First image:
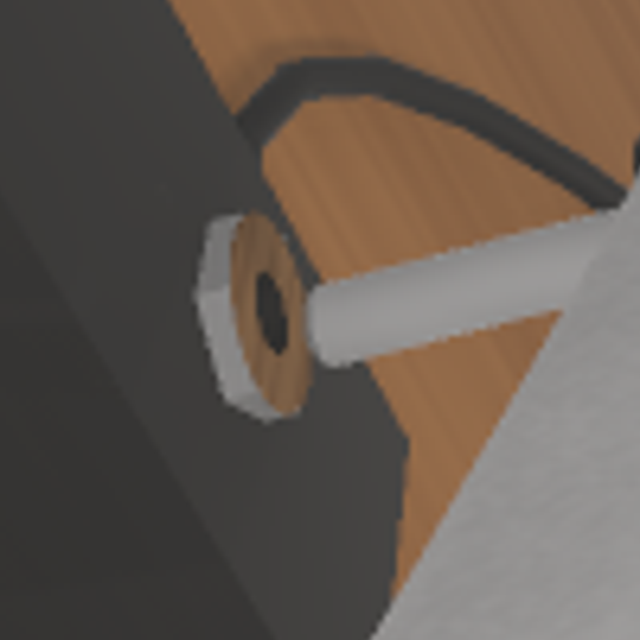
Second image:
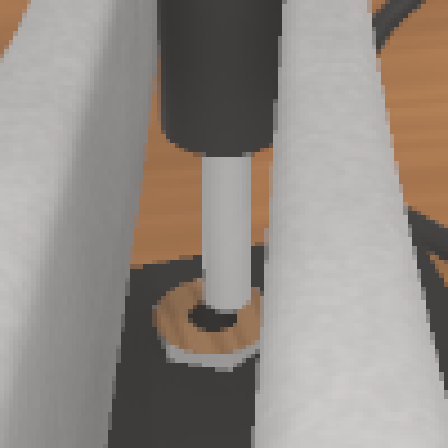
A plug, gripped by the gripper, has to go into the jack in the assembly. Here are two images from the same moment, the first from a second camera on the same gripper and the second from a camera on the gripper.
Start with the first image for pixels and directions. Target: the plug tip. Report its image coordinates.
(313,329)
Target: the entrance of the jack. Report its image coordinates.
(270,312)
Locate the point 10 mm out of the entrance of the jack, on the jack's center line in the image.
(465,262)
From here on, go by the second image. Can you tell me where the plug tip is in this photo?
(227,301)
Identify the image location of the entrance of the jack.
(213,315)
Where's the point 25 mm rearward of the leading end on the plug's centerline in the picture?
(224,44)
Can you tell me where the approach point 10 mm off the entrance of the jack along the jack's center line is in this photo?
(212,218)
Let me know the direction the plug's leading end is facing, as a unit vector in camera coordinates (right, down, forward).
[-0.02, 0.90, 0.44]
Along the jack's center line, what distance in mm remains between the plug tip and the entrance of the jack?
1.9 mm
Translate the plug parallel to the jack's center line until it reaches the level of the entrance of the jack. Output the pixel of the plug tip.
(227,319)
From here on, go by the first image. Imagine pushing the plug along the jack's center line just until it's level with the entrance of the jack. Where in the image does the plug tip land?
(276,339)
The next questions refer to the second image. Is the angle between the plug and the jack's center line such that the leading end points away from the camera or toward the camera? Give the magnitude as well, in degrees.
0.0°
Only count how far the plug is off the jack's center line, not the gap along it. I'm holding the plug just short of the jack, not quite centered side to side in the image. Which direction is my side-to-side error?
Rightward.
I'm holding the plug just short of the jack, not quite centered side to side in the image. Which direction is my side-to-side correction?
Leftward.
